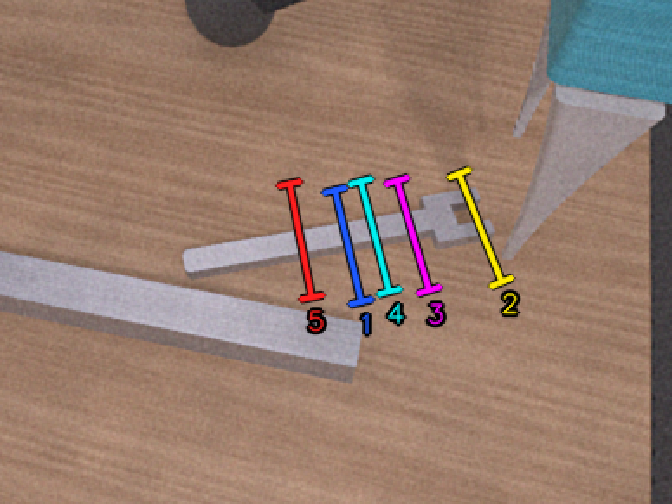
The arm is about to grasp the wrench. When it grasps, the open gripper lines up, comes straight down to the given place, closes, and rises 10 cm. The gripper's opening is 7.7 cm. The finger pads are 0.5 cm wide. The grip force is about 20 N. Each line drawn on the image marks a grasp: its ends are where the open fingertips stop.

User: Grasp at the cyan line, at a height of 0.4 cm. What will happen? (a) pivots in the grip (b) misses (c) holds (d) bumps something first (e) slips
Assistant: c
